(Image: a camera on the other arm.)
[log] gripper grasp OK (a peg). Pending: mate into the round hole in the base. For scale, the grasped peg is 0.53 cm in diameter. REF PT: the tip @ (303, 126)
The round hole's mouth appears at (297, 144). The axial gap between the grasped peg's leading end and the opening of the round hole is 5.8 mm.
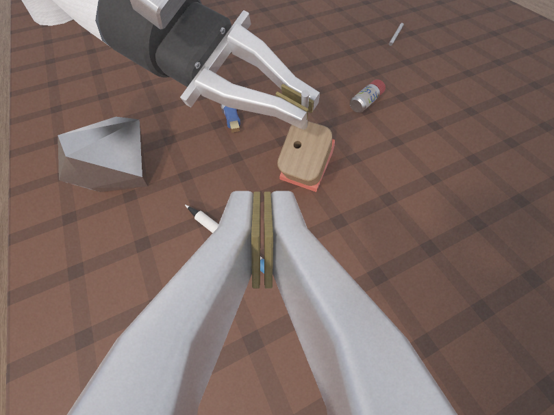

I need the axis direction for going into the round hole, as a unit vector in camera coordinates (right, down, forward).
[0.21, 0.16, 0.96]

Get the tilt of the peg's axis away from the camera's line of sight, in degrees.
21°

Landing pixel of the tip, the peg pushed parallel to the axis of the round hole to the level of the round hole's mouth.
(304, 128)

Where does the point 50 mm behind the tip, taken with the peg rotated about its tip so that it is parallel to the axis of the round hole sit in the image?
(298, 104)

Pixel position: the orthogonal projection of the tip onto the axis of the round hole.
(296, 142)

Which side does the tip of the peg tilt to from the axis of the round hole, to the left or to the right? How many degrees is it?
Left, 6°

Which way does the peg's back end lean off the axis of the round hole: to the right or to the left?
Right

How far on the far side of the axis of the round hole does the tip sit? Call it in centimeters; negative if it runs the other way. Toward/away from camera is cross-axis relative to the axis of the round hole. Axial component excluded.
1.2

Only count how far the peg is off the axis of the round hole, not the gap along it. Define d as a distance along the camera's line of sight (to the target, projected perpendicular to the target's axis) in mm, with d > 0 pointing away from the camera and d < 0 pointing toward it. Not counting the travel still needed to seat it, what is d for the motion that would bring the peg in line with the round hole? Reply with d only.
-12
